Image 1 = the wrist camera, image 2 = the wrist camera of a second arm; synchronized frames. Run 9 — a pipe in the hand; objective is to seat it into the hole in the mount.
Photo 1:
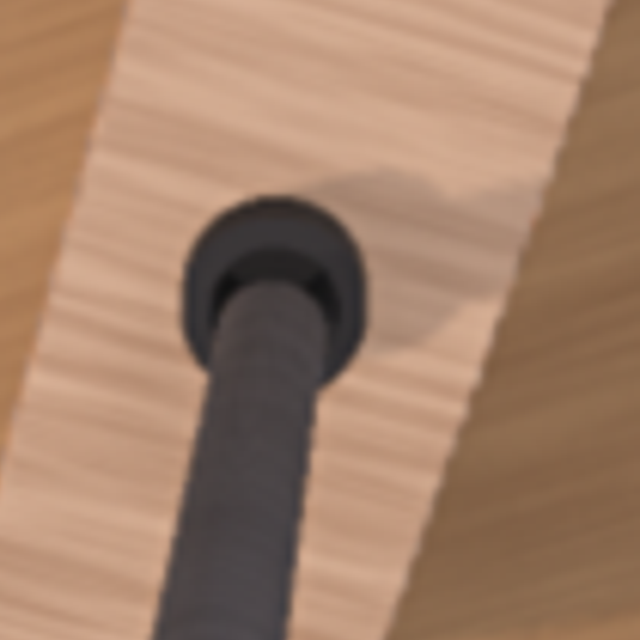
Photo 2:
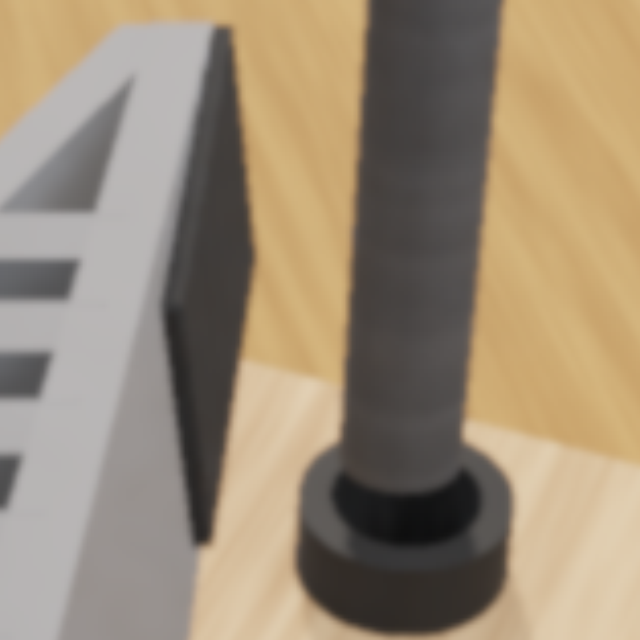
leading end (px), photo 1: (271, 335)
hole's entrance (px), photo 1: (274, 312)
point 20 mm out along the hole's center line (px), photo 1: (273, 396)
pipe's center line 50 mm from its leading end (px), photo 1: (229, 579)
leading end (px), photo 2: (400, 454)
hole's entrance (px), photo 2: (407, 496)
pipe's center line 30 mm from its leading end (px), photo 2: (428, 89)
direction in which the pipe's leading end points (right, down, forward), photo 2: [-0.10, 0.84, 0.53]
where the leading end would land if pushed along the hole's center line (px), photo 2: (397, 494)
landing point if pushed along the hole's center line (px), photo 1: (272, 320)
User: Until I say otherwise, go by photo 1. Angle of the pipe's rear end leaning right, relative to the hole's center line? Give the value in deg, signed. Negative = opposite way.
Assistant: -3.1
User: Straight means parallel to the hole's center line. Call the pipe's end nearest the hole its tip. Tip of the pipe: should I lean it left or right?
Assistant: Left.
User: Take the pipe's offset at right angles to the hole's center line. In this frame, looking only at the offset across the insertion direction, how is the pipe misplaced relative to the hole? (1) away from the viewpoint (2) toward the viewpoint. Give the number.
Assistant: 1
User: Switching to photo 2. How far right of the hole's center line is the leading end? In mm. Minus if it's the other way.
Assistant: -1
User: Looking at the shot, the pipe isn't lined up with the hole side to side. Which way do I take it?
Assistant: Right
